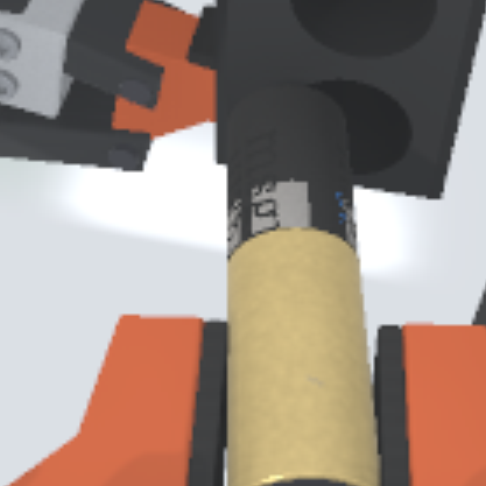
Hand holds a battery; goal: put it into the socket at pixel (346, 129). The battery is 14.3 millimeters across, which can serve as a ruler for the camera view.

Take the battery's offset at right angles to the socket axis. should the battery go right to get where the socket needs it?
yes
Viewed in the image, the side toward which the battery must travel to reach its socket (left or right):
Right
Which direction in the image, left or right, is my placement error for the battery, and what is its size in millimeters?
Left, 7.1 mm
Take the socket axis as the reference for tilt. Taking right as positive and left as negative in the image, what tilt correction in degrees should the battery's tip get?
12°
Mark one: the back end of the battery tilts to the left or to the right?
right
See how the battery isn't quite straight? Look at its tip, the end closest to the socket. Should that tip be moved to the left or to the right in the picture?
Right
